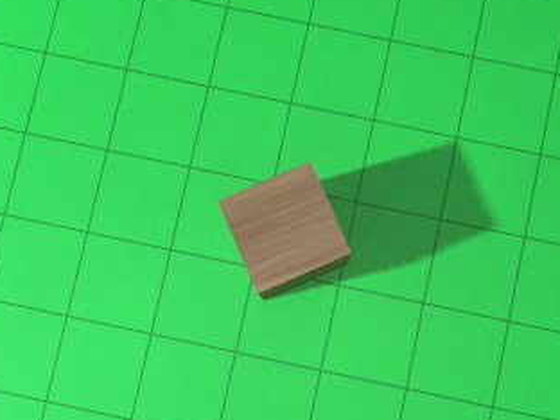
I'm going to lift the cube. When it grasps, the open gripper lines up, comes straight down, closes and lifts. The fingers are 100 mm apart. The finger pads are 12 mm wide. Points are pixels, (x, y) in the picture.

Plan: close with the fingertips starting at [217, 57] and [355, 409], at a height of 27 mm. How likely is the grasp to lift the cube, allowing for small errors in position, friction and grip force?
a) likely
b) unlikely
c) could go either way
c
